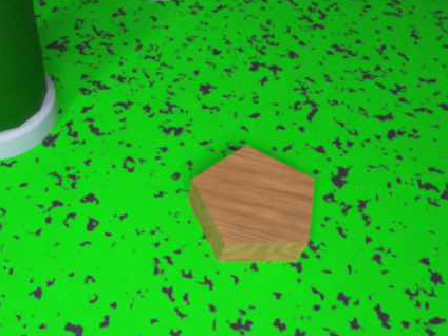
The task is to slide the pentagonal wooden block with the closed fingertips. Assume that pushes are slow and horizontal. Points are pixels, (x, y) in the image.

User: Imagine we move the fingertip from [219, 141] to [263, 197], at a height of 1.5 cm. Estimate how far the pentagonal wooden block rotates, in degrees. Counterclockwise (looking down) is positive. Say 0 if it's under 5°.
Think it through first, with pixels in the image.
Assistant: In the image, it goes mostly down.
The center of mass is at [252, 206].
The push's line passes right of the center of mass.
Pushing down, right of the center of mass, turns it clockwise.
Answer: -29
